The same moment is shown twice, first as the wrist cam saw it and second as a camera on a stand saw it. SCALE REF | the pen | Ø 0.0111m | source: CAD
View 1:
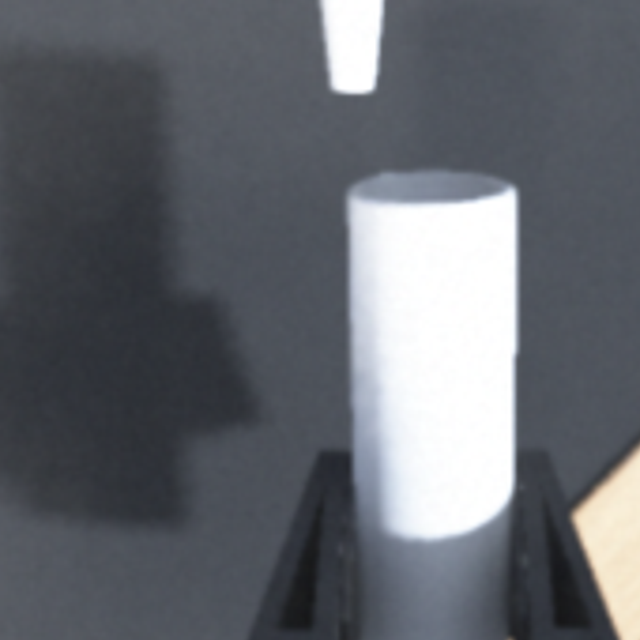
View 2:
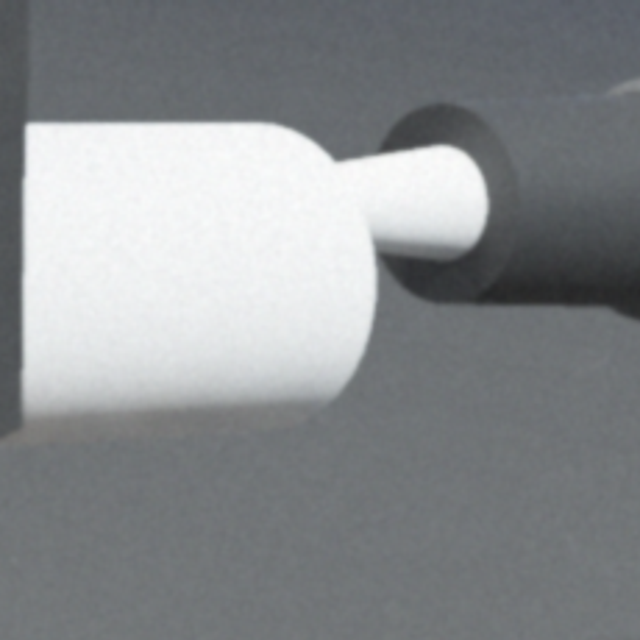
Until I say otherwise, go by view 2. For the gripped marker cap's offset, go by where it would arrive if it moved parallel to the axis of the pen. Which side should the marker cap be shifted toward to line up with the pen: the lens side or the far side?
the far side
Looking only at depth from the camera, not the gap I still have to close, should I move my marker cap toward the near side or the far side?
Toward the far side.
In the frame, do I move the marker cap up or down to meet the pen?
up
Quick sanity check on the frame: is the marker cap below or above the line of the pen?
Below
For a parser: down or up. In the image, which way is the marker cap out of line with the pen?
down
